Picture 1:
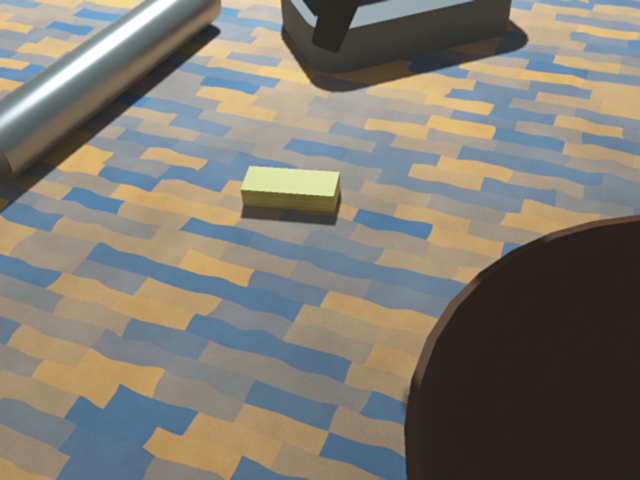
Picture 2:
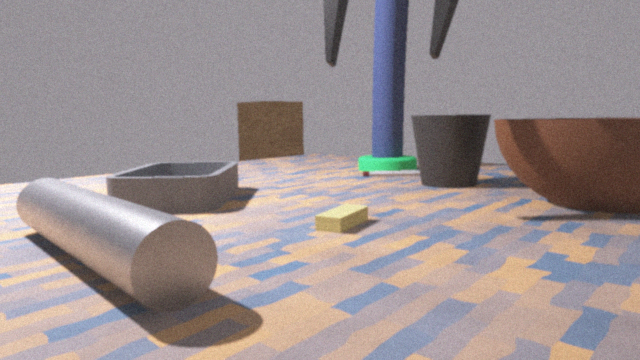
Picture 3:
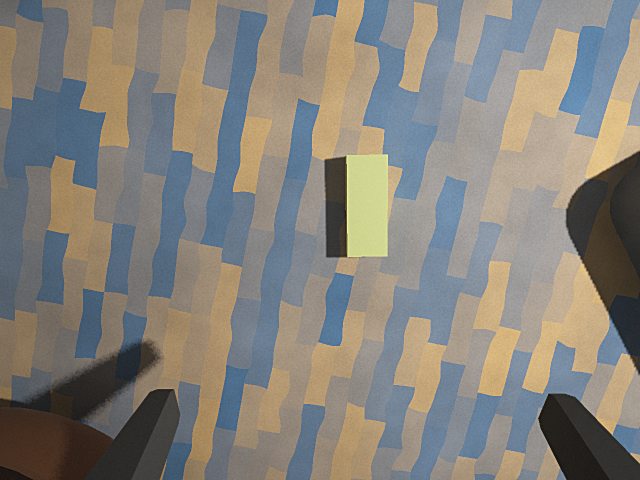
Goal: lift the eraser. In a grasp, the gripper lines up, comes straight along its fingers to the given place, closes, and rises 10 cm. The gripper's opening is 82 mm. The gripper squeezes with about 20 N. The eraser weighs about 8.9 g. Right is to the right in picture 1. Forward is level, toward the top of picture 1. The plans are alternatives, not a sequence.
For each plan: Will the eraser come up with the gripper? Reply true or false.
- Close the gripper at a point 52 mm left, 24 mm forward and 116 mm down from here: true
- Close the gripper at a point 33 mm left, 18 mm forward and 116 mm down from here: true
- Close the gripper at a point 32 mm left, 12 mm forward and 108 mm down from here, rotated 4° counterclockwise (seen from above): false
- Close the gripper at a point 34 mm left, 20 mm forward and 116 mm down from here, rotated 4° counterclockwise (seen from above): true
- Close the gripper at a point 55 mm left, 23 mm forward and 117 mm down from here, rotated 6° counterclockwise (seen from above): true
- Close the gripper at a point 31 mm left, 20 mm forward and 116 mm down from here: true
